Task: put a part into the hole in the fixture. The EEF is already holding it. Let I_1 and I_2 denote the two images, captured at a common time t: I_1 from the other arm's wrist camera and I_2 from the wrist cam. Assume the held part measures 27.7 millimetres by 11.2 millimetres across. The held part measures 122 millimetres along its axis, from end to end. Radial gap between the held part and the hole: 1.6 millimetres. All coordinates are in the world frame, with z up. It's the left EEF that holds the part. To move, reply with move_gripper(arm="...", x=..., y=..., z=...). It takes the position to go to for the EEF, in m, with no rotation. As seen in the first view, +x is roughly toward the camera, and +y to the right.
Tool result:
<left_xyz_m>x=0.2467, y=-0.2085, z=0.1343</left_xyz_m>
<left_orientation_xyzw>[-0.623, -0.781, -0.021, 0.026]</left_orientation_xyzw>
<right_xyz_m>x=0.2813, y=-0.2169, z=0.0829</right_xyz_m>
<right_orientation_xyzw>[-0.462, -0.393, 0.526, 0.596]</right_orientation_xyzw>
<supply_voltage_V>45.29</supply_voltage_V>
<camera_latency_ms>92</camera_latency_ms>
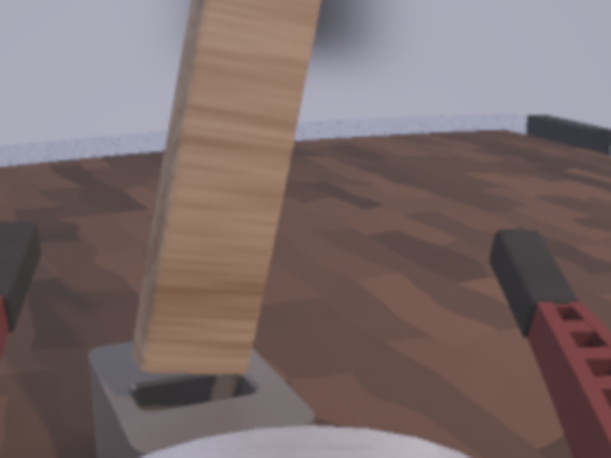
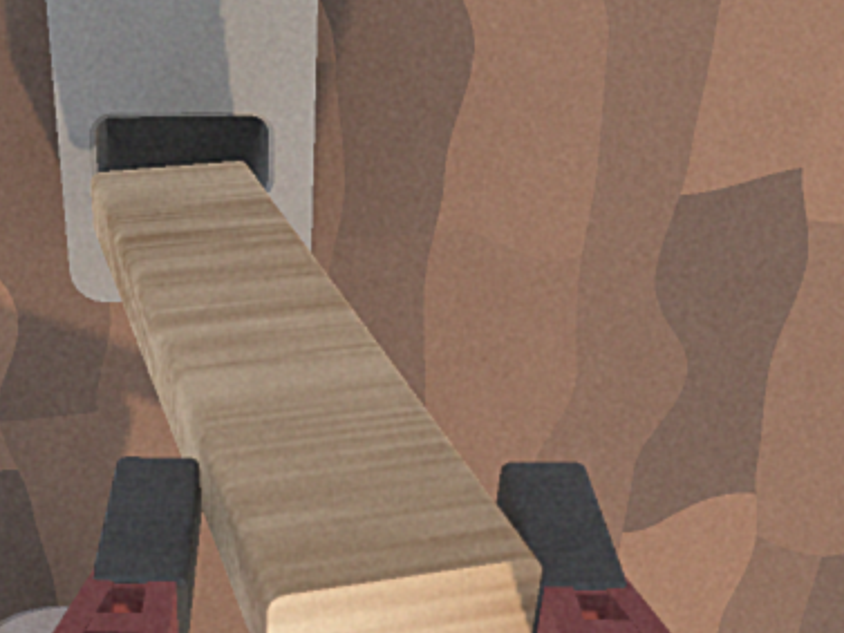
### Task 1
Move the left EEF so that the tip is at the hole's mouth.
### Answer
move_gripper(arm="left", x=0.2423, y=-0.2073, z=0.1250)
